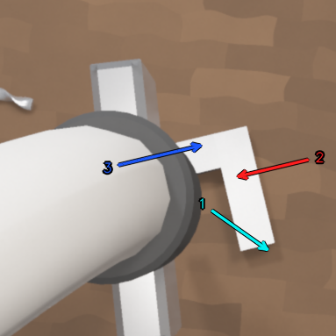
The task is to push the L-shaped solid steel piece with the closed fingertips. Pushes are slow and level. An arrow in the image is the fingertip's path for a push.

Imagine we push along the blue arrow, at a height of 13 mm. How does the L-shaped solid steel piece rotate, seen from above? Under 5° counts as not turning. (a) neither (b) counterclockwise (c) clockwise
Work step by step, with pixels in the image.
The push goes from [119, 164] to [199, 145].
In the image, it goes mostly right.
The center of mass is at [230, 180].
The push's line passes above the center of mass.
Pushing right, above the center of mass, turns it clockwise.
Answer: c
